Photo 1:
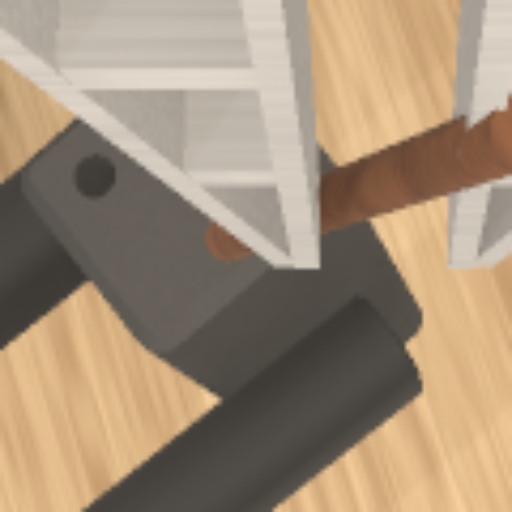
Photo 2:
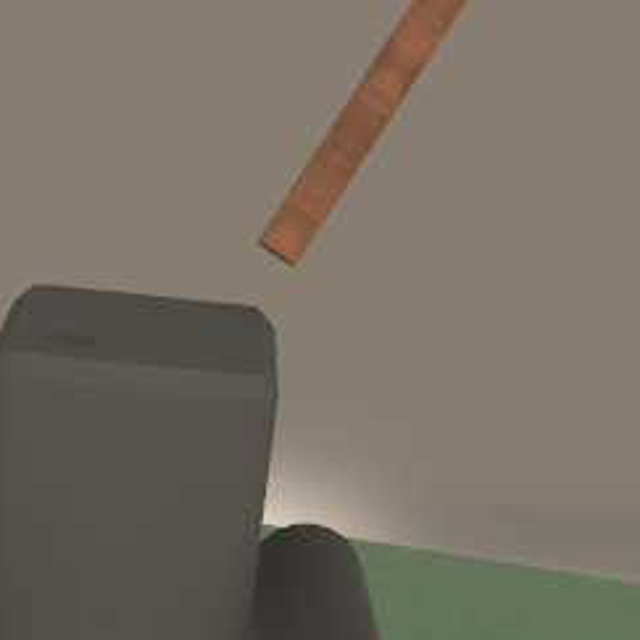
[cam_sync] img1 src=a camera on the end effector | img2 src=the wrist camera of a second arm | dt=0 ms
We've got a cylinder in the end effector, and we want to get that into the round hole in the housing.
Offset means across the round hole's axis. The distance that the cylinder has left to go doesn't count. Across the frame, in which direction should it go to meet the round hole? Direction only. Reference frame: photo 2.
left

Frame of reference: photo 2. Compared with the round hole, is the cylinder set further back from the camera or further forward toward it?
Further back

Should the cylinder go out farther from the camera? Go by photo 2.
No

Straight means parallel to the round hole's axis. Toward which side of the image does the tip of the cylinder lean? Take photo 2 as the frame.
Left

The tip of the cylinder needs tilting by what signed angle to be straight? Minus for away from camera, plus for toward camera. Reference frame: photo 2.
-19.1°

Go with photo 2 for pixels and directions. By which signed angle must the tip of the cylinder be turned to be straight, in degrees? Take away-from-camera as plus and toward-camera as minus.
+19.1°
